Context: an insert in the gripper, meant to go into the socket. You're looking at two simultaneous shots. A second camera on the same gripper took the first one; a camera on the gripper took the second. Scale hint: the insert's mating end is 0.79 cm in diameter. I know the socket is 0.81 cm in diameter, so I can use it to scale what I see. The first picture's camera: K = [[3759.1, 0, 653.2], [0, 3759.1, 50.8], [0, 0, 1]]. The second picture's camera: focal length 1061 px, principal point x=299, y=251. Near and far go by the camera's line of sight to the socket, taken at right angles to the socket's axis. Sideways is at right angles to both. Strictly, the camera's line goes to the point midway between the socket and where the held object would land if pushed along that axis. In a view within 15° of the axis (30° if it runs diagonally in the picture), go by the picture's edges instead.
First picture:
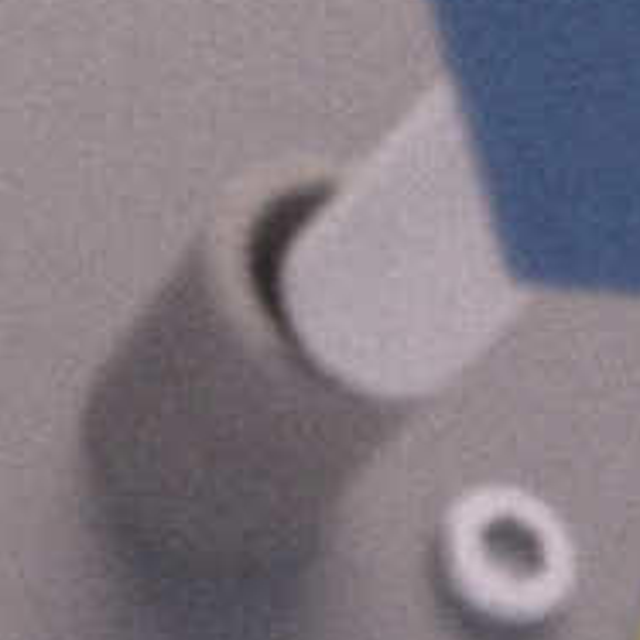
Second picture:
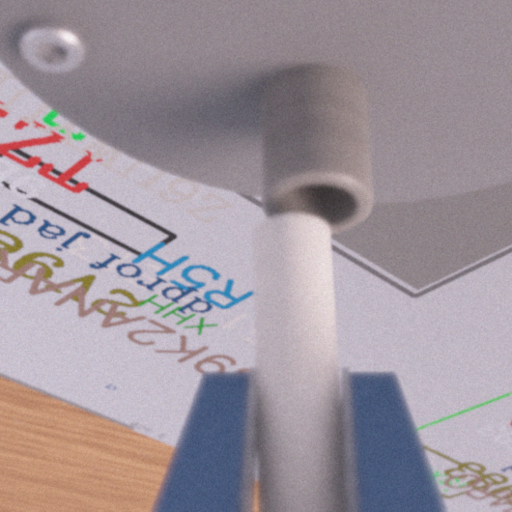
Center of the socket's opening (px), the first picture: x=344, y=275
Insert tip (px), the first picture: x=377, y=306
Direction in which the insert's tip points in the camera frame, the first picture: [-0.50, 0.52, 0.69]
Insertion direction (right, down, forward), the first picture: [-0.45, 0.53, 0.72]
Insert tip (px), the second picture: x=291, y=233
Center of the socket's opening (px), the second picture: x=317, y=208
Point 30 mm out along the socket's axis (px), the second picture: x=326, y=493
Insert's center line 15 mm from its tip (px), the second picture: x=297, y=371
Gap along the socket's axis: 3 mm
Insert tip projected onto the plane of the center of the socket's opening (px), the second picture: x=291, y=212
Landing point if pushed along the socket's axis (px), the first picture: x=351, y=338

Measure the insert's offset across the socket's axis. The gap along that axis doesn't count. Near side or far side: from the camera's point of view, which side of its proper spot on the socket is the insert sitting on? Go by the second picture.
Far side

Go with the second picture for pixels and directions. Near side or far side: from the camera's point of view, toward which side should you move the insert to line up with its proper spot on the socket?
Near side

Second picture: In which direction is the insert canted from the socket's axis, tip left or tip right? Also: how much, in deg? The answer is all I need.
1° left

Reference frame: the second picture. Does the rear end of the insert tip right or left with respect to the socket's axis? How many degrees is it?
1° right

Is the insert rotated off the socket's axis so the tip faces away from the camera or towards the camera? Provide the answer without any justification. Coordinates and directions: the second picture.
Towards

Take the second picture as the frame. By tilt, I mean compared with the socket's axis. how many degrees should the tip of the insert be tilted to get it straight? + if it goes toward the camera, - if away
-3°

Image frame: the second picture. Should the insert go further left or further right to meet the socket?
right

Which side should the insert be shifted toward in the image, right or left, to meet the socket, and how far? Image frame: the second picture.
Right, 3 mm
